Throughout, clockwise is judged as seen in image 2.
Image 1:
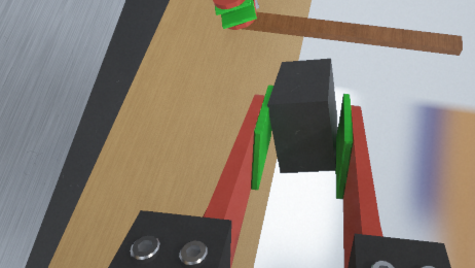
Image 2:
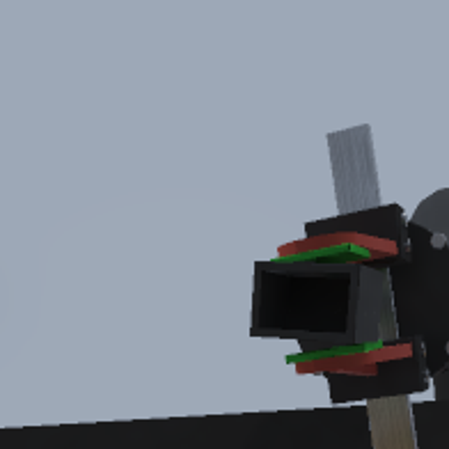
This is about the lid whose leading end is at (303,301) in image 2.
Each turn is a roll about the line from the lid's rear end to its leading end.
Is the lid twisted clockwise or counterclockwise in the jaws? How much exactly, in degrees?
13° clockwise
